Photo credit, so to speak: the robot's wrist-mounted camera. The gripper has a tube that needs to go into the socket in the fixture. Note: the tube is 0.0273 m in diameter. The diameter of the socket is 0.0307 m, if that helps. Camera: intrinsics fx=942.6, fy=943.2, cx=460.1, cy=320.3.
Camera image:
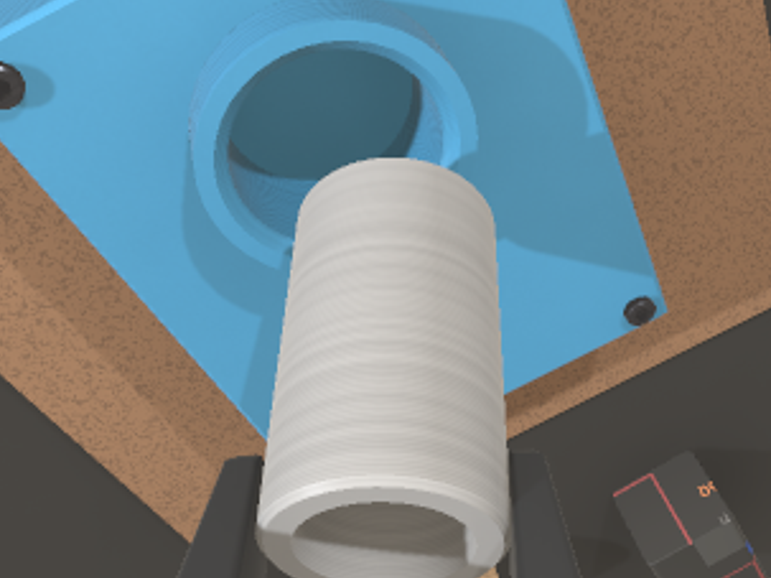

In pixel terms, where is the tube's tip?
[396, 233]
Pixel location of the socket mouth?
[341, 160]
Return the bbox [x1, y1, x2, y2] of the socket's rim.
[229, 56, 446, 251]
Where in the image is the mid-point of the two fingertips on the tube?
[387, 470]
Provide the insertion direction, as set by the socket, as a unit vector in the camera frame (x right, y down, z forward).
[-0.27, -0.61, 0.74]
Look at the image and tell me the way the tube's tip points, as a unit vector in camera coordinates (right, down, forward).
[-0.02, -0.77, 0.64]
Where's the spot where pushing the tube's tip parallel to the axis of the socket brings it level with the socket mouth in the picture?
[382, 198]
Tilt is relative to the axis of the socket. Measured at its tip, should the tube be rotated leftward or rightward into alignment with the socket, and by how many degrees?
Leftward, 17°
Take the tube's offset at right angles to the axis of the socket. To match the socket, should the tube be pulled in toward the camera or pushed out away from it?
Pulled in
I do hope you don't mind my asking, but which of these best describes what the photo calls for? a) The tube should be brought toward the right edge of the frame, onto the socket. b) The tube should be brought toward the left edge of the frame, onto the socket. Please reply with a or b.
b
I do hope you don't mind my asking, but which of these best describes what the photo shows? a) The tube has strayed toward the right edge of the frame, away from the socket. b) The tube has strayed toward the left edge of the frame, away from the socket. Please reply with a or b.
a
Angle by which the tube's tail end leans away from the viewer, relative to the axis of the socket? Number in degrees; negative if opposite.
7
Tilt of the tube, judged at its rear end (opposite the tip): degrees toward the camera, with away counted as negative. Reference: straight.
-7°
